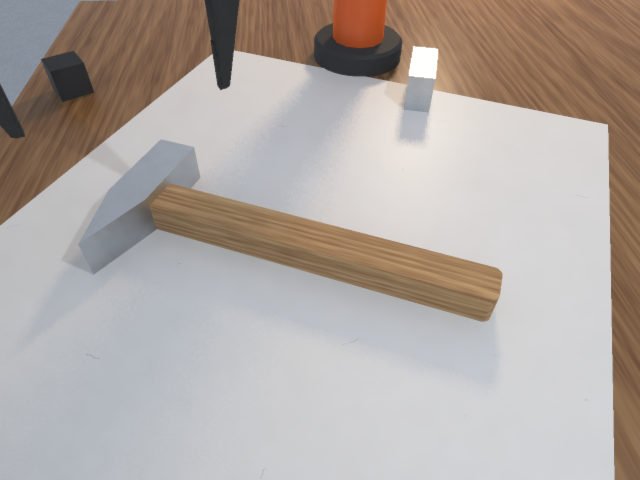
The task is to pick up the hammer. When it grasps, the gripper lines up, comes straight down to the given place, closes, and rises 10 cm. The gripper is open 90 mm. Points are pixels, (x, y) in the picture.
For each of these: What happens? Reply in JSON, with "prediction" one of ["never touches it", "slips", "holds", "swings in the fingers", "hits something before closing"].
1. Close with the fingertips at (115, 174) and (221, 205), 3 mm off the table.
{"prediction": "holds"}
